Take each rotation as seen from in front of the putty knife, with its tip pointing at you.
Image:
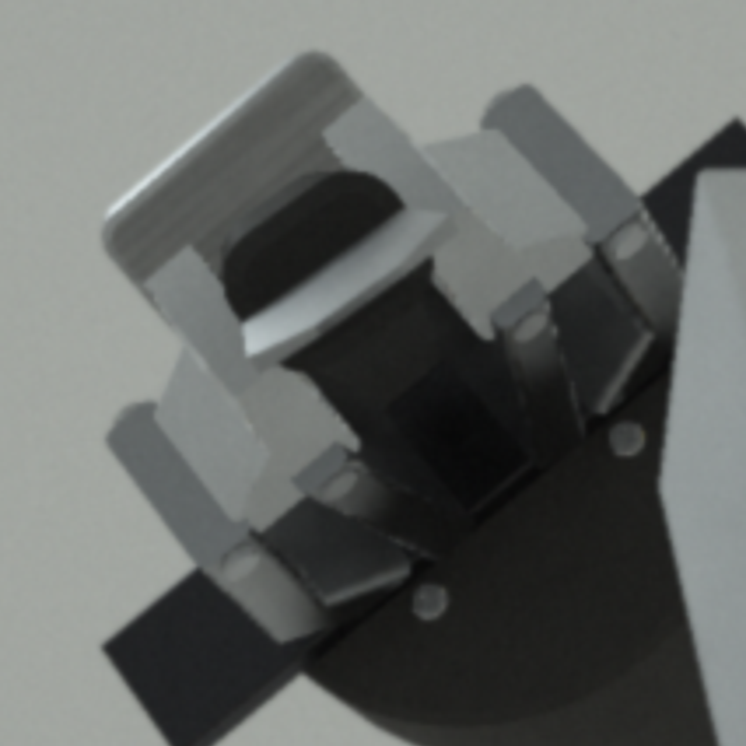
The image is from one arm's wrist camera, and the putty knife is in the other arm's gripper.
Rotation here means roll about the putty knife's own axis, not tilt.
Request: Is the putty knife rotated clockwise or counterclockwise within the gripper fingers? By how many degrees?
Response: Clockwise, 5°
